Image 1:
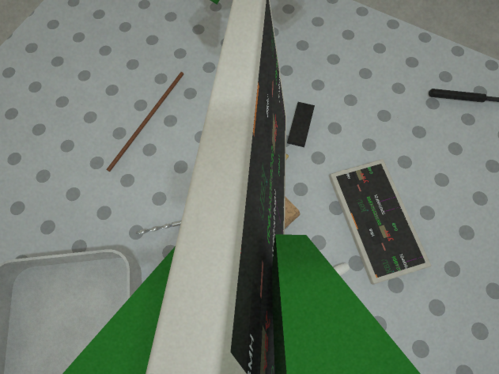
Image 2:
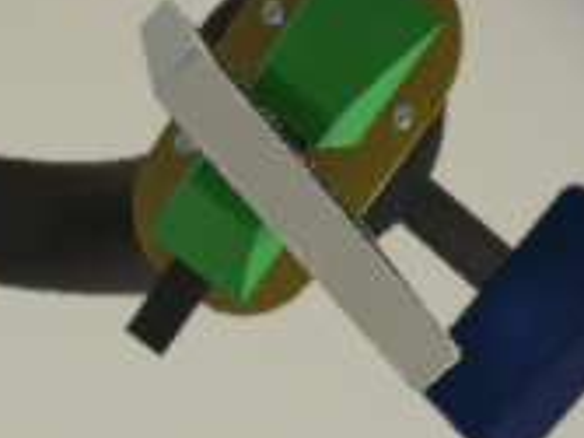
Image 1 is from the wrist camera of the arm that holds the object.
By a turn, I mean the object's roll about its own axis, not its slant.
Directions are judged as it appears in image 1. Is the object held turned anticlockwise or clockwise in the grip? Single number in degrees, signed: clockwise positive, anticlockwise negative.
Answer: -12
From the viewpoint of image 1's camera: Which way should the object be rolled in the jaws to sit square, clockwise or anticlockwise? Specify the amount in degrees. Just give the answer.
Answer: Clockwise, 12 deg
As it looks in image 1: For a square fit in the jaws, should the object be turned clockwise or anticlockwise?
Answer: Clockwise
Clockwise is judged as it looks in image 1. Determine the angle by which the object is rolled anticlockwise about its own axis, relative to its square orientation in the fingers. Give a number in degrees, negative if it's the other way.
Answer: 12
